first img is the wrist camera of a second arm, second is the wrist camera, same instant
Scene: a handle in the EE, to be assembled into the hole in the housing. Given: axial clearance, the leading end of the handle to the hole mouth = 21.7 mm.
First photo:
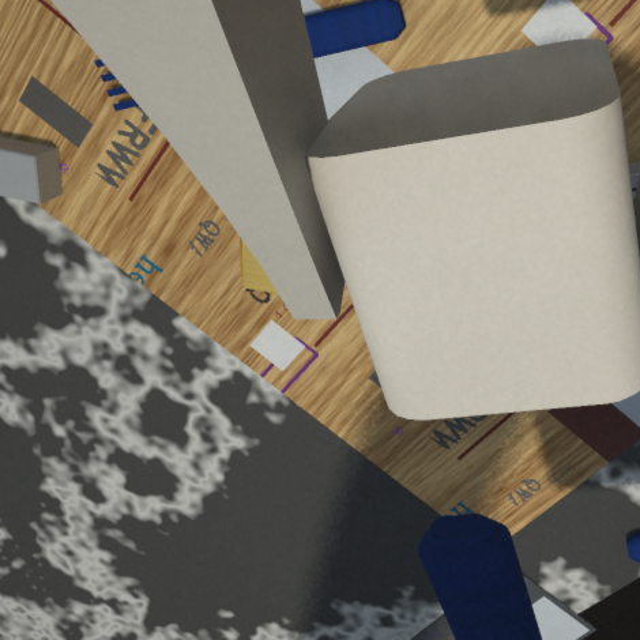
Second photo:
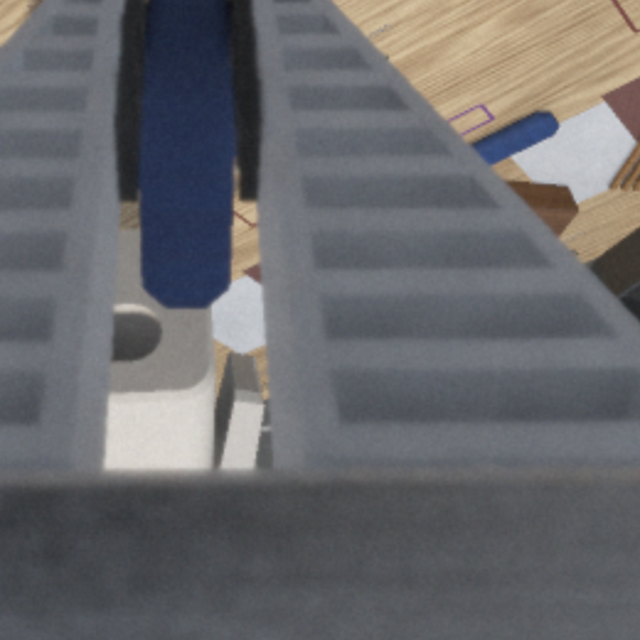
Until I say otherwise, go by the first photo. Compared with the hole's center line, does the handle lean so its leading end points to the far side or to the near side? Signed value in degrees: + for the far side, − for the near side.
-6.2
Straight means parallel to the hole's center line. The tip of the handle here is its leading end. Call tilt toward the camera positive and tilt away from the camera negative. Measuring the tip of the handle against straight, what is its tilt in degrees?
+6.2°
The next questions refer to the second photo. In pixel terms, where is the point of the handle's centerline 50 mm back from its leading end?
[187, 30]
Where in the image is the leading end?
[186, 299]
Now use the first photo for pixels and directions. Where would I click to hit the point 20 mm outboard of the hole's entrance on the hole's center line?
[550, 460]
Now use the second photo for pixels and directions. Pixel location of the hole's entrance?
[108, 332]
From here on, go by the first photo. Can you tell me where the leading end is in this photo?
[458, 526]
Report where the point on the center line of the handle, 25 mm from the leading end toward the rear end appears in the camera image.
[492, 619]
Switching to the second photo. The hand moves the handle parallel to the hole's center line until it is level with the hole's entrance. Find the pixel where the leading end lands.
[186, 379]
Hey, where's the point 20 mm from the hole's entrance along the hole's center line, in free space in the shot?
[102, 259]
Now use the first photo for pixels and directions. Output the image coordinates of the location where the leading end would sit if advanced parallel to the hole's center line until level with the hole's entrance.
[421, 410]
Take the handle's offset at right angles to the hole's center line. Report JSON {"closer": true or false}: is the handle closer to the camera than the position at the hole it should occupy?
{"closer": true}
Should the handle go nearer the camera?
No
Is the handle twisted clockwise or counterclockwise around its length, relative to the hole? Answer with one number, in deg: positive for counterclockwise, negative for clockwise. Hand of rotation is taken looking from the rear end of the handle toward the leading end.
-2.3
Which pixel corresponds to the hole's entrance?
[527, 354]
